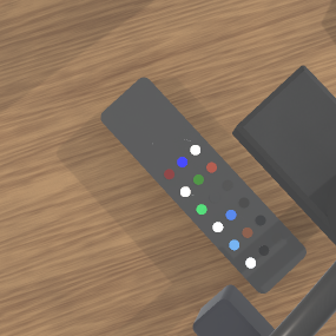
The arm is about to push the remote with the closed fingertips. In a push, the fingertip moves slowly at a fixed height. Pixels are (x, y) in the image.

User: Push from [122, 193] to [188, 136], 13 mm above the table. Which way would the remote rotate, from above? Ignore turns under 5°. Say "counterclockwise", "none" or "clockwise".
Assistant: clockwise
